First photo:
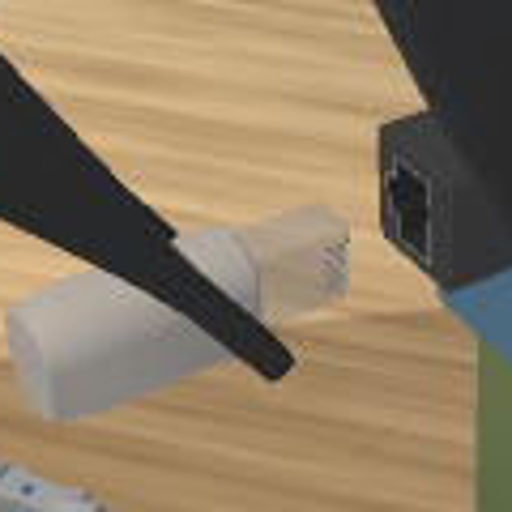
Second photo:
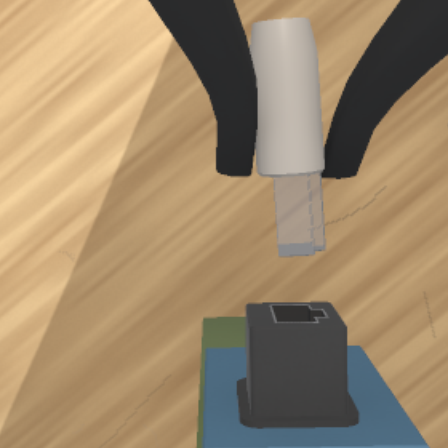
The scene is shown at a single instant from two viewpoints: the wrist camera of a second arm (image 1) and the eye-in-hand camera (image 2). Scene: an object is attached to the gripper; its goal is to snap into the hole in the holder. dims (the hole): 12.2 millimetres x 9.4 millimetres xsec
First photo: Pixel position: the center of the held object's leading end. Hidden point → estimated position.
x=334, y=248
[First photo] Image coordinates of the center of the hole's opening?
x=413, y=211
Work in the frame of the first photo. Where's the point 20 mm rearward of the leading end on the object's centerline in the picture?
x=201, y=300
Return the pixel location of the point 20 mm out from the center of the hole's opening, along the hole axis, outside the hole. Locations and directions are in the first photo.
x=282, y=261
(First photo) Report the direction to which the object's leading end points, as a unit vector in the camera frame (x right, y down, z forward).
[0.75, -0.41, 0.52]
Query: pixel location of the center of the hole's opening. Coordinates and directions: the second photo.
x=293, y=313
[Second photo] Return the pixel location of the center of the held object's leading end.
x=295, y=249
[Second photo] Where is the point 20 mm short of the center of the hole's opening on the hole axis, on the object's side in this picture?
x=291, y=208
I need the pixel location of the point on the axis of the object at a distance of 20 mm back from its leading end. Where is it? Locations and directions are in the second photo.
x=288, y=145
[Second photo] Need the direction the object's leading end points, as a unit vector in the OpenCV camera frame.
[0.08, 0.99, 0.09]
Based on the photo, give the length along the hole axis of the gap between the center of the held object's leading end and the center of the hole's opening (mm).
11.9
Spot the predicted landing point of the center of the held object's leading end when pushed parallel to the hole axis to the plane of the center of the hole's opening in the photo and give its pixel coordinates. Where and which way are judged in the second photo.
x=296, y=310
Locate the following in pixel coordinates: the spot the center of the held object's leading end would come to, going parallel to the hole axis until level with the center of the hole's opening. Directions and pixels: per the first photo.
x=409, y=219
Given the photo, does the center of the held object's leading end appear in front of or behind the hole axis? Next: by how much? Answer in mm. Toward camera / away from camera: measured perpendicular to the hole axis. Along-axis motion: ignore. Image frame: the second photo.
2.0 mm behind
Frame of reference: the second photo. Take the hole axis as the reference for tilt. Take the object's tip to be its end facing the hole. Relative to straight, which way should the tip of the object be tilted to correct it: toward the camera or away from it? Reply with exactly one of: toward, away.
toward
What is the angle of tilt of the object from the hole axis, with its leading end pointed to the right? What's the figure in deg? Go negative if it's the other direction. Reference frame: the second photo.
3.1
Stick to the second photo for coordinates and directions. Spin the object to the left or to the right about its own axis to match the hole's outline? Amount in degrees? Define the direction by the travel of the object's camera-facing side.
5.3 degrees right
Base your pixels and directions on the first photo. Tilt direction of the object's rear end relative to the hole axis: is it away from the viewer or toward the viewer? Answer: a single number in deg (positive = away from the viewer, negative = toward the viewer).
-4.3
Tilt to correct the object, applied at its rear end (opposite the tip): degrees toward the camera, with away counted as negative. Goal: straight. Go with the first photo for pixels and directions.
-4.3°
